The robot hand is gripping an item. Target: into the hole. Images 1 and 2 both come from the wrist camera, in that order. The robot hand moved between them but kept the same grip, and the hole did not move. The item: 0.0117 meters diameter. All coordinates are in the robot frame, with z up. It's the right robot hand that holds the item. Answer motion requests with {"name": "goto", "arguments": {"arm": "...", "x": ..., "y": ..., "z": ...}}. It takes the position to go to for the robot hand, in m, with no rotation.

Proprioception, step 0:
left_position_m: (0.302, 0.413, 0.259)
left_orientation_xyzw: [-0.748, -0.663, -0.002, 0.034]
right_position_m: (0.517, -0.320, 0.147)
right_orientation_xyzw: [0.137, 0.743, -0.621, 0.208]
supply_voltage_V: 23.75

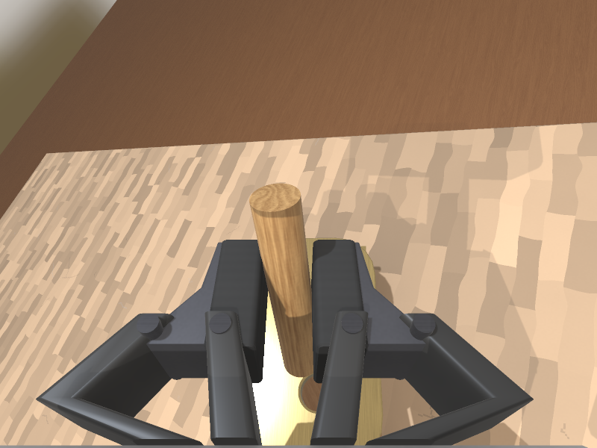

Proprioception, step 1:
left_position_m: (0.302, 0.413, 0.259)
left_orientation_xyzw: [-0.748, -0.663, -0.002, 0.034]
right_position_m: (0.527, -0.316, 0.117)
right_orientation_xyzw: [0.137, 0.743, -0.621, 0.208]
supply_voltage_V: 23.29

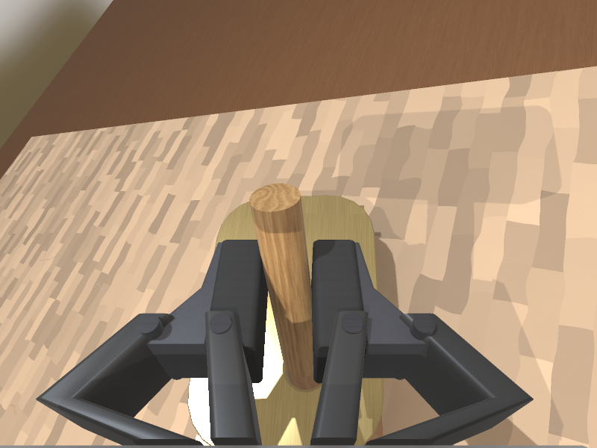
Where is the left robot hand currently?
(0.302, 0.413, 0.259)

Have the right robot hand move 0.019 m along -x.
{"name": "goto", "arguments": {"arm": "right", "x": 0.508, "y": -0.316, "z": 0.117}}
